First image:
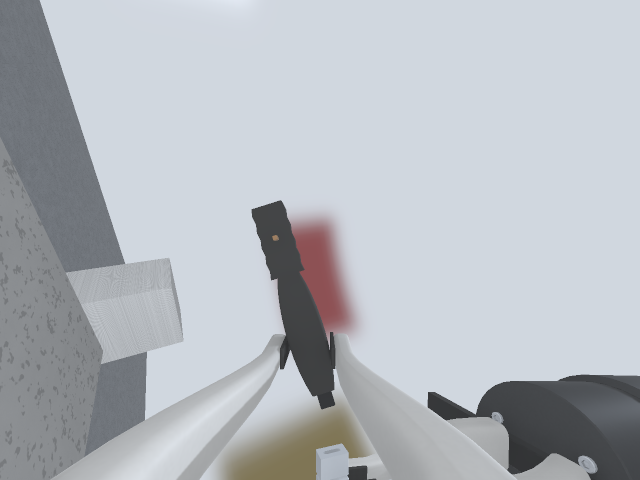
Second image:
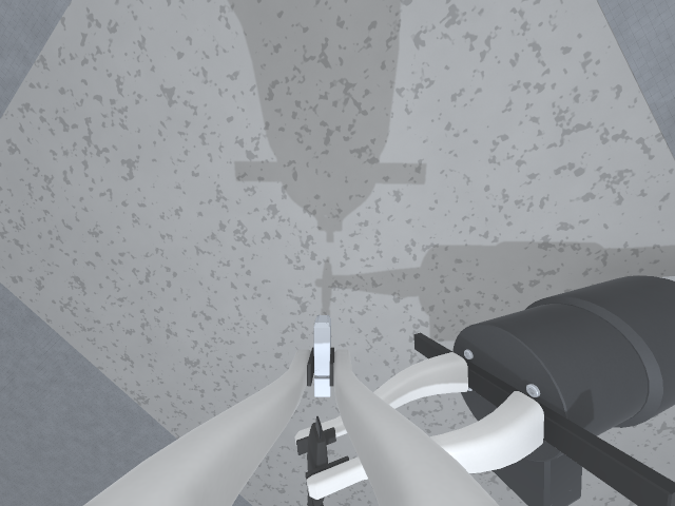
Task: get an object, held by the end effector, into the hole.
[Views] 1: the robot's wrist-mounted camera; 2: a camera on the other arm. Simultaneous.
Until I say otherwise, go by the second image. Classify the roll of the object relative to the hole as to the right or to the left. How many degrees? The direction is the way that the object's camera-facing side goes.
Right, 21°
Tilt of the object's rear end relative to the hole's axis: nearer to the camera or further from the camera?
Further
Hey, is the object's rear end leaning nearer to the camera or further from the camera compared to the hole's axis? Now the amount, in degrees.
Further, 17°
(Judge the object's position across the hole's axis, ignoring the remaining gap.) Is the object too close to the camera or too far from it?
Too far
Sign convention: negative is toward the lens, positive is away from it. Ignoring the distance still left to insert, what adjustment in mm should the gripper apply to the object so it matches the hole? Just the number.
-0.6
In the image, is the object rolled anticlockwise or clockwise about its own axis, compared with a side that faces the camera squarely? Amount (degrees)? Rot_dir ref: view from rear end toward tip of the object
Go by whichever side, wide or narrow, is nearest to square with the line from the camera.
Can't tell exactly from this view: probably between 37° clockwise and 8° clockwise. I'd look again from closer, or from another side.
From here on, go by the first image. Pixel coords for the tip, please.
[328, 406]
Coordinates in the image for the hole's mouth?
[332, 451]
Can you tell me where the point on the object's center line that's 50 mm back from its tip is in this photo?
[283, 259]
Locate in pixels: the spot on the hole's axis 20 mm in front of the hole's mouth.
[331, 384]
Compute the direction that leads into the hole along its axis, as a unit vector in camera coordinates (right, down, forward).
[0.01, 0.99, -0.11]
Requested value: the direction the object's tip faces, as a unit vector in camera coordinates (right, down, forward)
[0.30, 0.95, -0.07]
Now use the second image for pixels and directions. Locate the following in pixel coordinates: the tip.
[319, 422]
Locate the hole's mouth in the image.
[323, 388]
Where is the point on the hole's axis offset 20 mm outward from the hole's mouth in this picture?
[323, 443]
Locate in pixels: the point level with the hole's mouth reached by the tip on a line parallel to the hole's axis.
[318, 387]
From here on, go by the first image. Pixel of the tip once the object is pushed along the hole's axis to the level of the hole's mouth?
[328, 448]
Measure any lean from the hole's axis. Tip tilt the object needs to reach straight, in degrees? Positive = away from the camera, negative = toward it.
-3°
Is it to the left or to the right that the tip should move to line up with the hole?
Right
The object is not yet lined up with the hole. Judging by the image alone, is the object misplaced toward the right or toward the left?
Toward the left
